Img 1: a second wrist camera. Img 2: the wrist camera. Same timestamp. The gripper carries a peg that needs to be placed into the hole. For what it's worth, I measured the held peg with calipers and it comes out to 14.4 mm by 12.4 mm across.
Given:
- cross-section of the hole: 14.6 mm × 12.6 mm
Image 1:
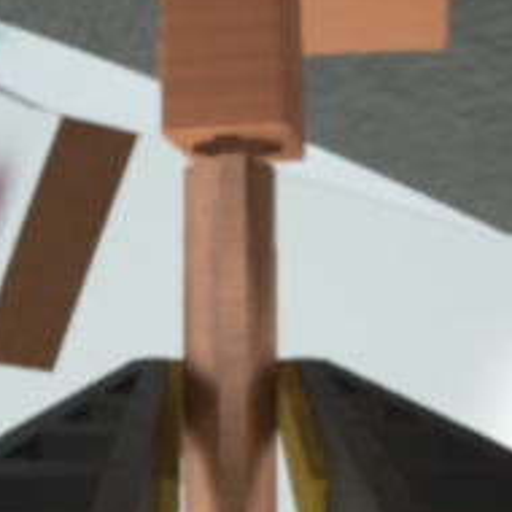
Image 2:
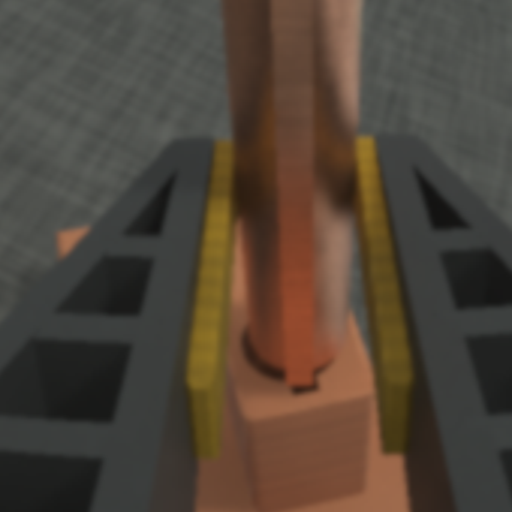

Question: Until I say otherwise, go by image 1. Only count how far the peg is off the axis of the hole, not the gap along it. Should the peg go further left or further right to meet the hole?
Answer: right
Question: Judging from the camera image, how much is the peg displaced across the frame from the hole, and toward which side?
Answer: 1.1 mm toward the left
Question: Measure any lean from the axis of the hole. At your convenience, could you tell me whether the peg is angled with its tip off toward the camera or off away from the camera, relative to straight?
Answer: Away
